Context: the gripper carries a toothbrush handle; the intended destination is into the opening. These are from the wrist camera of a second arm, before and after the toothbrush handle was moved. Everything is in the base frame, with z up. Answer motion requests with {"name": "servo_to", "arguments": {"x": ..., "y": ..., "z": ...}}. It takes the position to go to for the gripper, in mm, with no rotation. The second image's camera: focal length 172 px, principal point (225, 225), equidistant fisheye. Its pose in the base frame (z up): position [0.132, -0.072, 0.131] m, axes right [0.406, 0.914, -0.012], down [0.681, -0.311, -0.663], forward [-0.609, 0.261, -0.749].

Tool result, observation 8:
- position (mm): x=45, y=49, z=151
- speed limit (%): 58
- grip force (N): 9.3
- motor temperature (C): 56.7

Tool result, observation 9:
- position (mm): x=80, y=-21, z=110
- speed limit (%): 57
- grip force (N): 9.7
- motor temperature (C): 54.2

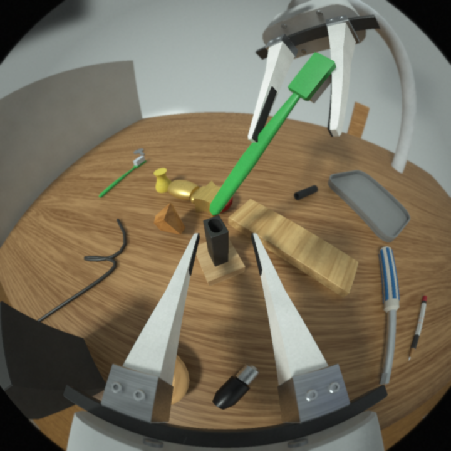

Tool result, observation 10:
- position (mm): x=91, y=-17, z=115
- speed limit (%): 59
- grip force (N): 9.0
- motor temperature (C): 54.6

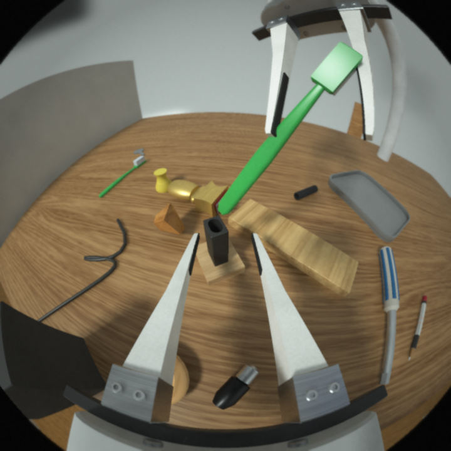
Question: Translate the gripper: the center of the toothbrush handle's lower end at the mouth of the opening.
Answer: {"name": "servo_to", "arguments": {"x": 91, "y": -22, "z": 104}}
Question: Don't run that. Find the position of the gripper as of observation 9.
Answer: x=80, y=-21, z=110
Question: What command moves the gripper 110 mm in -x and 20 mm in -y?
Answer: {"name": "servo_to", "arguments": {"x": -19, "y": -37, "z": 115}}
